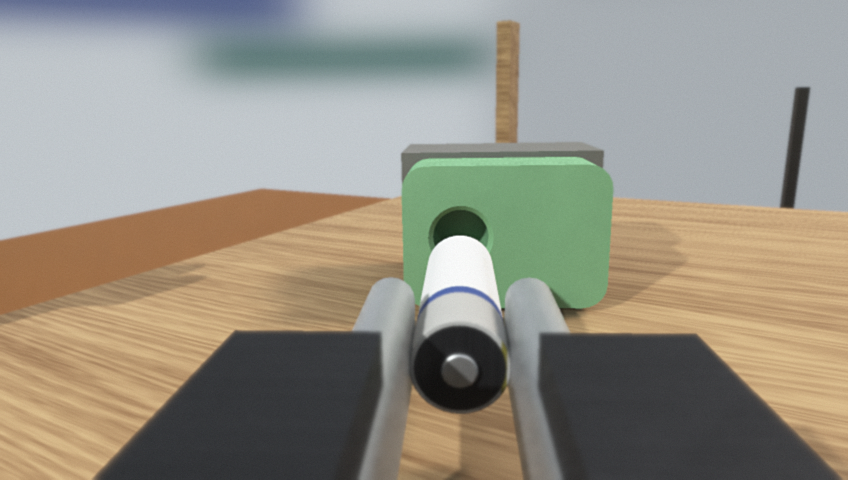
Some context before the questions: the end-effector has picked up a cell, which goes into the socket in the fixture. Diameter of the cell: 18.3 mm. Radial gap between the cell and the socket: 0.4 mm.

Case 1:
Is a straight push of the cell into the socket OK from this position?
Yes. It's lined up and straight, so slide it straight in.
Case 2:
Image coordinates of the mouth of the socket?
(460, 238)
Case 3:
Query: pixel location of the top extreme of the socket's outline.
(461, 210)
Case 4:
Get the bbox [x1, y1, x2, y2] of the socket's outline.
[433, 210, 488, 264]
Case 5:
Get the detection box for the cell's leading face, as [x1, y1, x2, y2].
[428, 235, 491, 296]
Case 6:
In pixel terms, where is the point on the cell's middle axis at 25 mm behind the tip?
(459, 295)
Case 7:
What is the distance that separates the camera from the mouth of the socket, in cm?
20.1 cm
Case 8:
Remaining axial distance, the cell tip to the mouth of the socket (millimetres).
Can't tell exactly from nearly end-on: probably 28 to 49 mm. A side view would settle it.
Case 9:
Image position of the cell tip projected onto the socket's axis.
(461, 266)
